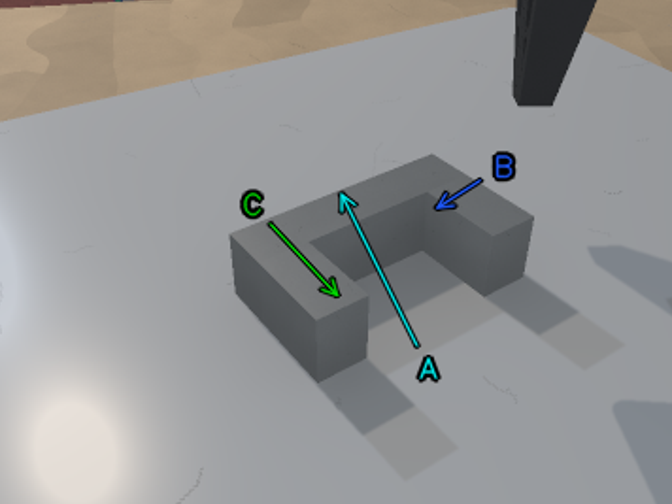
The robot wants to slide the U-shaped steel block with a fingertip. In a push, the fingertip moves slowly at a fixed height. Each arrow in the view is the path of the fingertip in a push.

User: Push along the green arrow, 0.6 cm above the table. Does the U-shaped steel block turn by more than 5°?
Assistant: Yes.
